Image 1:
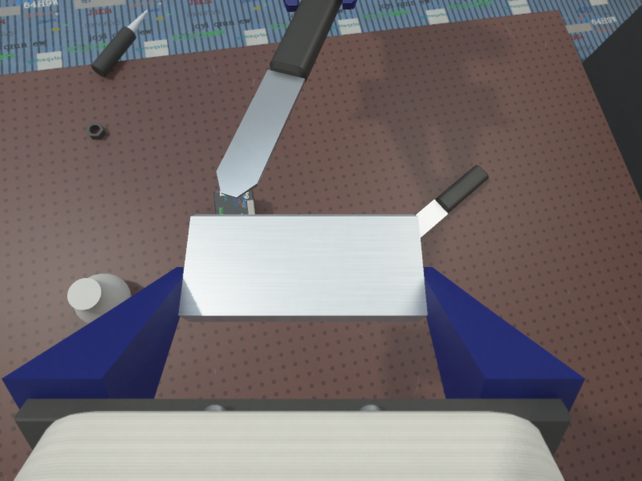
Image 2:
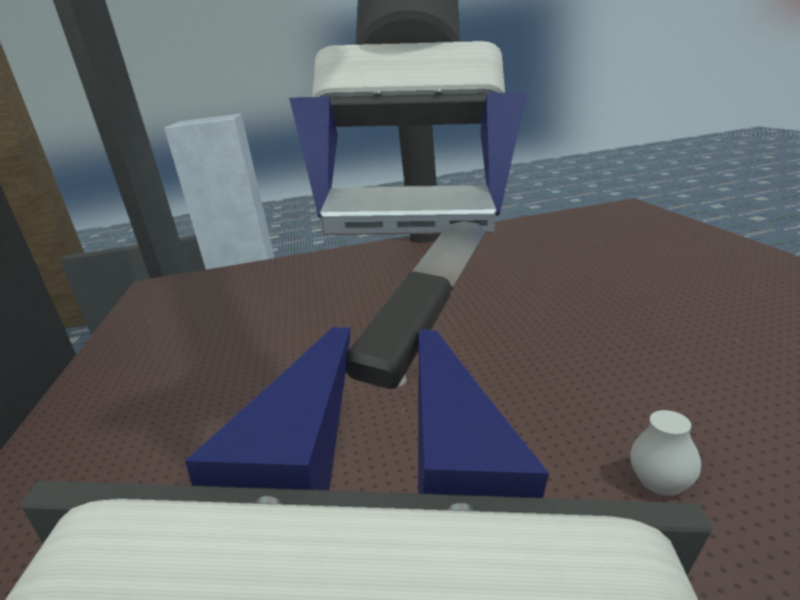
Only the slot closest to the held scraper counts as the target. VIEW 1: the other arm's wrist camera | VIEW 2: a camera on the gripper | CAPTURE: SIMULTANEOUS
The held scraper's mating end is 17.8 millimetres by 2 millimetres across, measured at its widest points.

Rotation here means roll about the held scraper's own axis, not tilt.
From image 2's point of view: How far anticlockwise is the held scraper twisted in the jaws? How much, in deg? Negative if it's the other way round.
0
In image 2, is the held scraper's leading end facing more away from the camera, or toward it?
Away
